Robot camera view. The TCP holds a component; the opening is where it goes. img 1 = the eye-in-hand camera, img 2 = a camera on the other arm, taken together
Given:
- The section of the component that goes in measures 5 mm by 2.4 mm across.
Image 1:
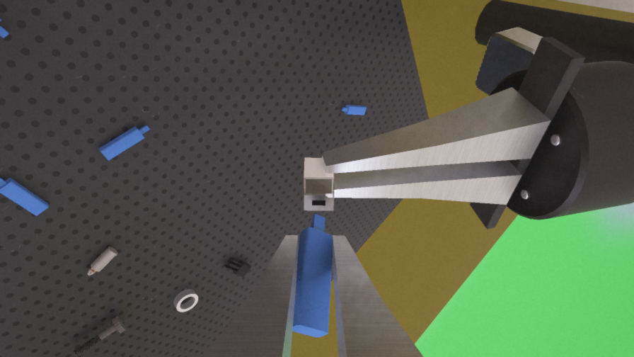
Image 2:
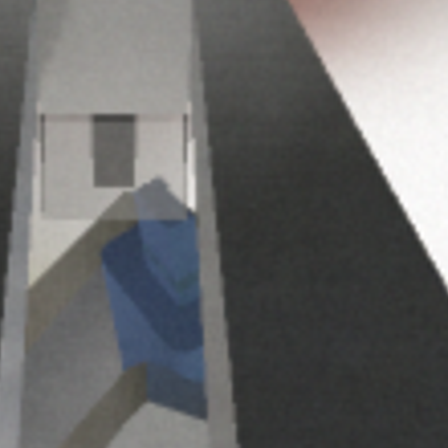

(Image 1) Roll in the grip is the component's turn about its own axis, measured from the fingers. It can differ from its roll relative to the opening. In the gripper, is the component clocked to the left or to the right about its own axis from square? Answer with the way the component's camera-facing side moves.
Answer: Right
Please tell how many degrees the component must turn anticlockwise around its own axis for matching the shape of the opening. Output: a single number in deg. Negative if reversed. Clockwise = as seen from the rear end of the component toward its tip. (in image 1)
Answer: +31
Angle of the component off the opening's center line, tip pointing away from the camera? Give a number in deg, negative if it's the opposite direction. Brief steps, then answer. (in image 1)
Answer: Tip at (318, 216)
30 mm back along its center line: (312, 285)
If it were straight, that would be at (318, 280)
The difference has a component of 5.5 px further from the camera
At about 1.45 px/mm, that's 5.5 / 1.45 = 3.8 mm
Its rear end leans asin(3.8 / 30) = 7° that way, so its tip points nearer to the camera
Answer: -7
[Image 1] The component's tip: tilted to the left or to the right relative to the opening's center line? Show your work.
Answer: Tip at (318, 216)
30 mm back along its center line: (312, 285)
If it were straight, that would be at (318, 280)
The difference has a component of 6.4 px to the left
At about 2.74 px/mm, that's 6.4 / 2.74 = 2.3 mm
Its rear end leans asin(2.3 / 30) = 4° that way, so its tip points to the right
Answer: Right
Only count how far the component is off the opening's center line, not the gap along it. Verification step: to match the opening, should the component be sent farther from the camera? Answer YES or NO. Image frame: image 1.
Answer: NO
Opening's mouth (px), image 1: (318, 203)
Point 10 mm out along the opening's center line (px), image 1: (318, 221)
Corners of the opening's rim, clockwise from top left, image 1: (311, 200), (325, 200), (325, 205), (311, 205)
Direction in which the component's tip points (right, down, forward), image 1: [0.08, -0.77, 0.63]
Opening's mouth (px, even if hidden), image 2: (114, 158)
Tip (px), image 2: (163, 202)
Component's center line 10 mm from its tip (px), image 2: (178, 288)
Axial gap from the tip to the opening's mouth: 4.4 mm
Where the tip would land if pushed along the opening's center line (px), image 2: (163, 159)
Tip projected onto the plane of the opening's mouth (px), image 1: (318, 208)
